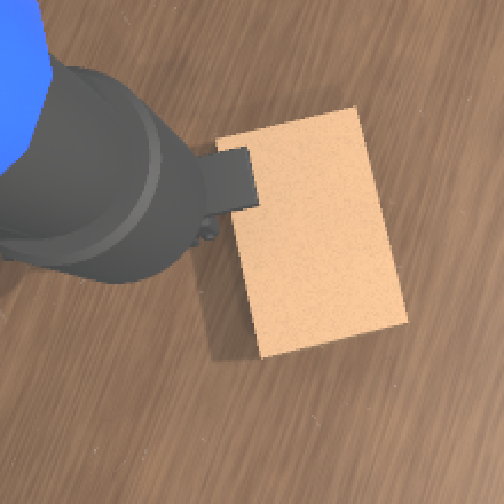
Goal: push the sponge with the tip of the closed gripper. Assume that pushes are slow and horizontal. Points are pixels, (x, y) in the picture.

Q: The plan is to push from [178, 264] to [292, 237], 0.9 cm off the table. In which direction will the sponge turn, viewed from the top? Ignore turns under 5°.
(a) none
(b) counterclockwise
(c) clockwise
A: a
